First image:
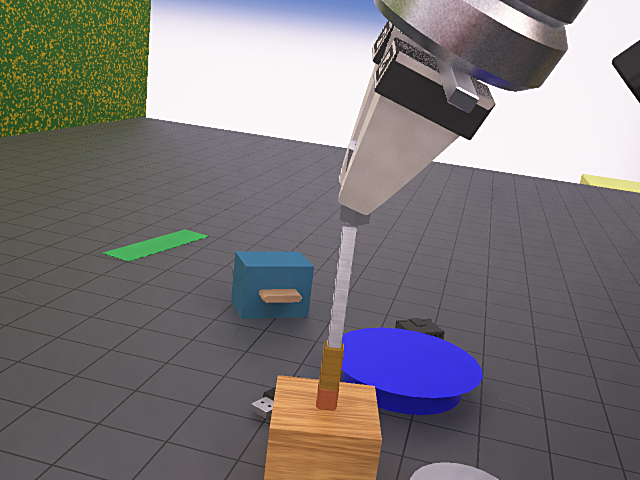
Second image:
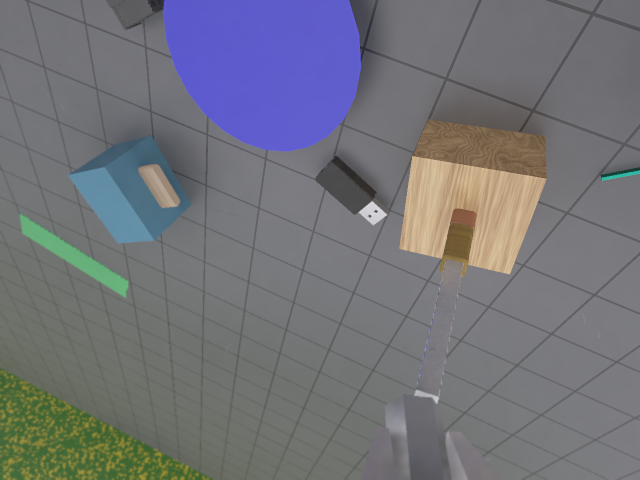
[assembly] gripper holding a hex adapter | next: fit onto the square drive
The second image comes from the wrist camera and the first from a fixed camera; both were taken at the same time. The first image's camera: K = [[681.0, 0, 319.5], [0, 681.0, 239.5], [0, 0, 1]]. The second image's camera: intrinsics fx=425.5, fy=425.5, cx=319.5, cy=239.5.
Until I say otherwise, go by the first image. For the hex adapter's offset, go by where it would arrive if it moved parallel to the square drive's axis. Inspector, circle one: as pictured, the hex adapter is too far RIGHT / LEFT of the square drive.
Right
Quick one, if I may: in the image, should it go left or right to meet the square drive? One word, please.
left
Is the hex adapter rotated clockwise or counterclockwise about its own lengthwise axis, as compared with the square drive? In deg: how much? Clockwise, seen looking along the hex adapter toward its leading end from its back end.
Counterclockwise, 26.6°
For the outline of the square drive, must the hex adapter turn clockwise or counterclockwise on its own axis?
Clockwise
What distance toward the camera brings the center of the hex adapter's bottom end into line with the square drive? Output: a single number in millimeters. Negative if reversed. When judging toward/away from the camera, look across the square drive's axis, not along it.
3.0
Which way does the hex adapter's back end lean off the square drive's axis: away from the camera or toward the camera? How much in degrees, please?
Toward, 17.2°
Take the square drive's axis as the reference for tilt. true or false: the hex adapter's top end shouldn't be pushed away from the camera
false
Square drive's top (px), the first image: (349, 228)
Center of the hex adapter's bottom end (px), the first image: (354, 217)
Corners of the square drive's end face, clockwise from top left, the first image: (342, 226), (356, 227), (357, 231), (342, 229)
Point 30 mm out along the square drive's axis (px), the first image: (358, 162)
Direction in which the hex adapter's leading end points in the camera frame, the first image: [-0.10, 0.83, 0.55]
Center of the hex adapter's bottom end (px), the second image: (412, 407)
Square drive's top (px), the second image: (425, 399)
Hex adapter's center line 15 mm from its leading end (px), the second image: (418, 465)
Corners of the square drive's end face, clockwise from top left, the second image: (416, 389), (439, 397), (435, 408), (413, 401)
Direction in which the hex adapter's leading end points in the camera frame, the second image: [0.07, -0.66, 0.75]
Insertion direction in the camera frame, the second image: [0.36, -0.61, 0.71]
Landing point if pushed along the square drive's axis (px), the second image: (416, 392)
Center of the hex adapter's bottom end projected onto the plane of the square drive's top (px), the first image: (353, 227)
